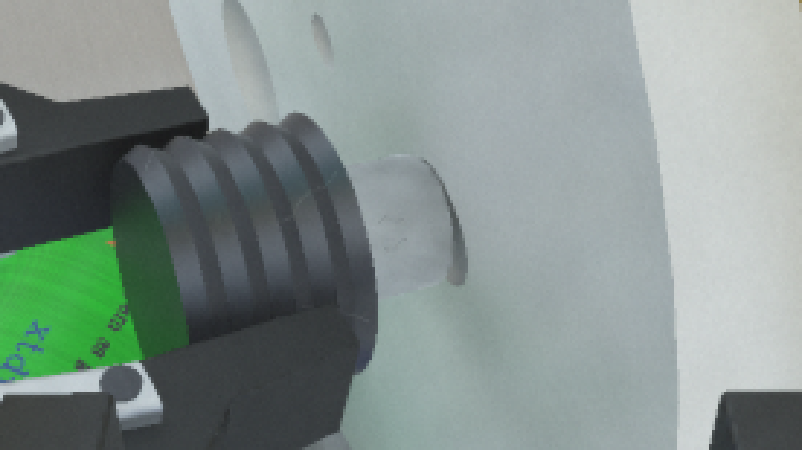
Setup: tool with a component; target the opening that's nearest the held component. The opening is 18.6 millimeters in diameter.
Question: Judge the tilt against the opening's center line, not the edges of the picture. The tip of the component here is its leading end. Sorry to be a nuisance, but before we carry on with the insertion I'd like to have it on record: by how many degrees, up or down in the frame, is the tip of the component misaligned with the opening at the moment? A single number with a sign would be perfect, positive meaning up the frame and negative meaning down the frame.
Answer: -5°
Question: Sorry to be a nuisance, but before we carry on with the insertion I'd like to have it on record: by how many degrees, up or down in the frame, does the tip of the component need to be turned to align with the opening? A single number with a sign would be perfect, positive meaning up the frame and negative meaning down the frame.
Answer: +5°
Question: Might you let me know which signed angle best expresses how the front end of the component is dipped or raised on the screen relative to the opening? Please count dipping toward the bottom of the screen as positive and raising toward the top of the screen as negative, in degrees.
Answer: +5°
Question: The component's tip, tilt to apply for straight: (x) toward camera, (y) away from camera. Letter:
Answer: x
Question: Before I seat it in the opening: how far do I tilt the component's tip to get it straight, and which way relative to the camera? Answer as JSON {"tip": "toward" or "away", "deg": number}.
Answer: {"tip": "toward", "deg": 7}
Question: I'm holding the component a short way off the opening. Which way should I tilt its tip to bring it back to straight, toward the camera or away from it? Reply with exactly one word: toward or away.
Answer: toward
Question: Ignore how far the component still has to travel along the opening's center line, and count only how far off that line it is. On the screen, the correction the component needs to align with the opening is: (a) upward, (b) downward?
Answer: (b) downward
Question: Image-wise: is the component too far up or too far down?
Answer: Too far up
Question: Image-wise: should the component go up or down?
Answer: Down
